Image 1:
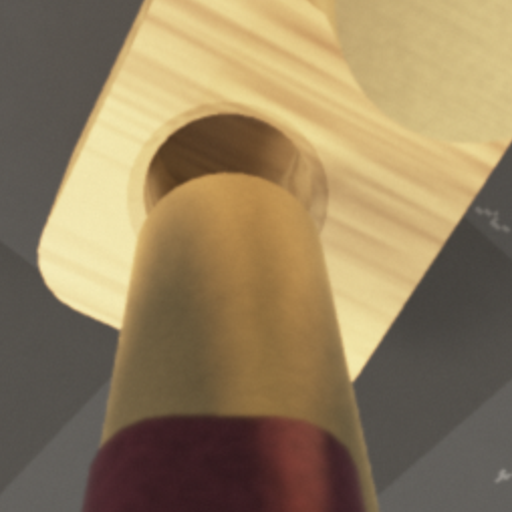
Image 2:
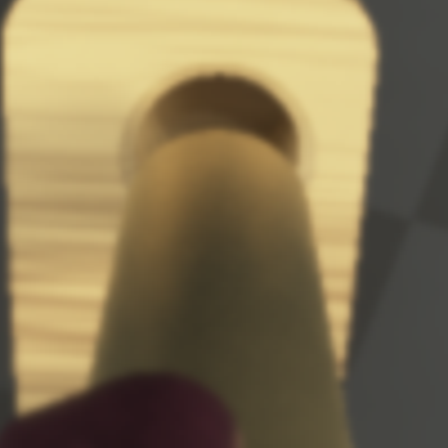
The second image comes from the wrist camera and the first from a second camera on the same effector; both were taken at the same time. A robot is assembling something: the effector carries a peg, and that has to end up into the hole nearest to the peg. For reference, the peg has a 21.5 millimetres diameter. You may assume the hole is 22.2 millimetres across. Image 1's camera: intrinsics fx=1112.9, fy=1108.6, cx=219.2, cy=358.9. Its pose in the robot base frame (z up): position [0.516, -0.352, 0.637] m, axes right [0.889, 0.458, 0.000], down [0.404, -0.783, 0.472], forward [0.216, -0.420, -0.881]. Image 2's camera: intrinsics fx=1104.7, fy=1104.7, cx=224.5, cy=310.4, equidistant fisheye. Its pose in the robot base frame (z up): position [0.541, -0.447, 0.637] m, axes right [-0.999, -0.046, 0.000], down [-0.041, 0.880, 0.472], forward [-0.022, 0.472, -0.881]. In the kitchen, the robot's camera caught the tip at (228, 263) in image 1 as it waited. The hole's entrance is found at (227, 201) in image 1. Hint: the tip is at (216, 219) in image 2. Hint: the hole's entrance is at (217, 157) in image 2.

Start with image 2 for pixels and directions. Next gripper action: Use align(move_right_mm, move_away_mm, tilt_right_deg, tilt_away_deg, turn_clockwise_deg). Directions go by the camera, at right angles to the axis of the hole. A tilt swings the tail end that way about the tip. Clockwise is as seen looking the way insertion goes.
align(0.0, 0.0, 0, 0, 0)
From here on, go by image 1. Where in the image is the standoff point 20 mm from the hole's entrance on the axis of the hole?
(228, 262)
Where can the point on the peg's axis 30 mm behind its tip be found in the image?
(231, 395)
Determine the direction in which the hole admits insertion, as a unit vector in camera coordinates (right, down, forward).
[0.00, -0.47, 0.88]
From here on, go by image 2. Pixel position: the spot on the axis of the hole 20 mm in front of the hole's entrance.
(216, 217)
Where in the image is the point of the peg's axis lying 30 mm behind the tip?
(214, 351)
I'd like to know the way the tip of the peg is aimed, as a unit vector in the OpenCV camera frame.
[0.00, -0.47, 0.88]
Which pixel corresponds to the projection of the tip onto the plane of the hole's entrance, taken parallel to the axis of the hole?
(217, 157)
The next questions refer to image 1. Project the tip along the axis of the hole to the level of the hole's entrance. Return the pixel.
(227, 201)
